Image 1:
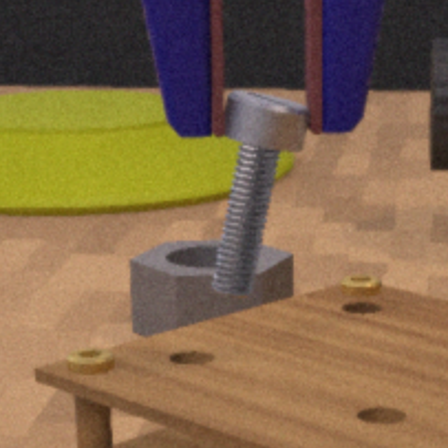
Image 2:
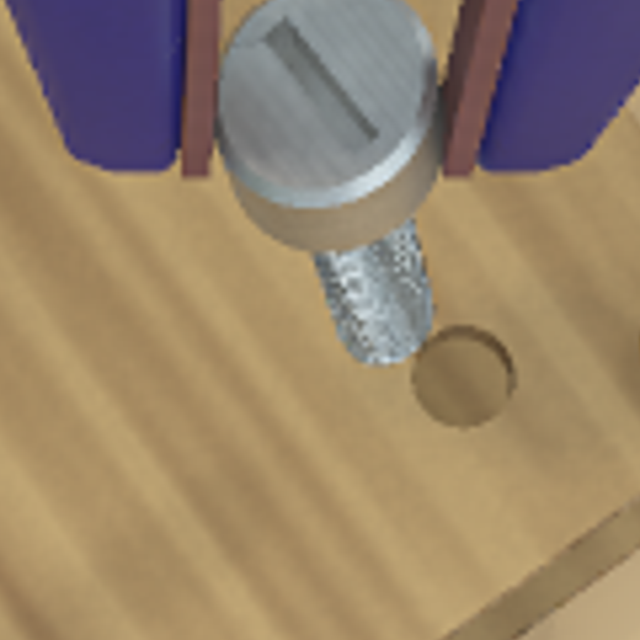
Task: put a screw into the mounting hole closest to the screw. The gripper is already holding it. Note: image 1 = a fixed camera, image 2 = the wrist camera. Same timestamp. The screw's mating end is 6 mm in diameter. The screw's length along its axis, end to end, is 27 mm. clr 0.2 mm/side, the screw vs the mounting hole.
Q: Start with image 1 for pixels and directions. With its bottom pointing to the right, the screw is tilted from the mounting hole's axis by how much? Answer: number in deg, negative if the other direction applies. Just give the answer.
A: -12
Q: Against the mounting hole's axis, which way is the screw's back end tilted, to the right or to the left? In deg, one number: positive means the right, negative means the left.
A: 12
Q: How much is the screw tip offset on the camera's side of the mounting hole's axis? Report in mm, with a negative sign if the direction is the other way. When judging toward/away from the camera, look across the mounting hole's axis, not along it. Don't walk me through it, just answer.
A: -1
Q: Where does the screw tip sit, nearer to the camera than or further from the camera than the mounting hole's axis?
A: further
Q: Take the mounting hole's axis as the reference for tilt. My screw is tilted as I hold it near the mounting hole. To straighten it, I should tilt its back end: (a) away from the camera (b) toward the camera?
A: b
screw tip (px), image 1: (231, 291)
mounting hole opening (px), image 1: (192, 358)
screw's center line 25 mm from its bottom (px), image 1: (267, 113)
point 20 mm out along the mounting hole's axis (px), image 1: (188, 217)
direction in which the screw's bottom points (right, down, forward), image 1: [-0.21, 0.92, 0.33]
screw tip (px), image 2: (385, 317)
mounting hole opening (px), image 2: (463, 376)
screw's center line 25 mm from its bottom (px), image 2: (325, 103)
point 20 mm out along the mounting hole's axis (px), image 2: (509, 224)
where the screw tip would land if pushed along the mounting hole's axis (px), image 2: (370, 382)
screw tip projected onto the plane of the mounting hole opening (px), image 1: (232, 355)
